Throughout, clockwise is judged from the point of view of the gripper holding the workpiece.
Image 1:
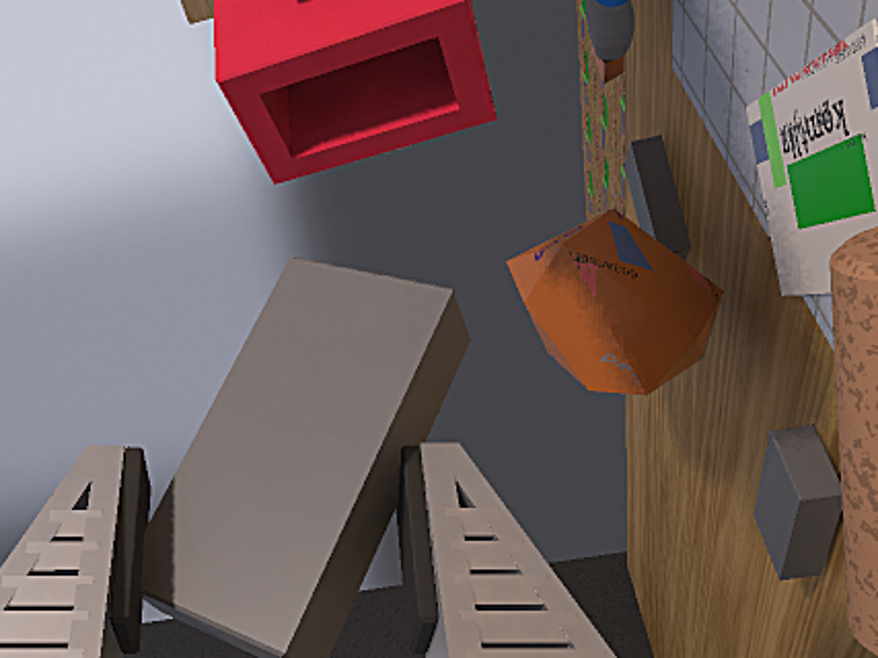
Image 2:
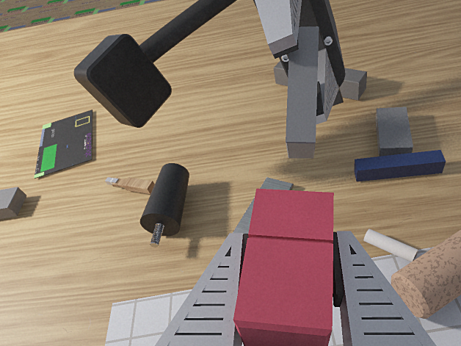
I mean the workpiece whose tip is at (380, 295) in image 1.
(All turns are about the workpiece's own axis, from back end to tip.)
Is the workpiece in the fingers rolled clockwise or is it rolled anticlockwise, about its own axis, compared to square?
Anticlockwise

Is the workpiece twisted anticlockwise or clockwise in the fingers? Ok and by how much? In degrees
22.5° anticlockwise
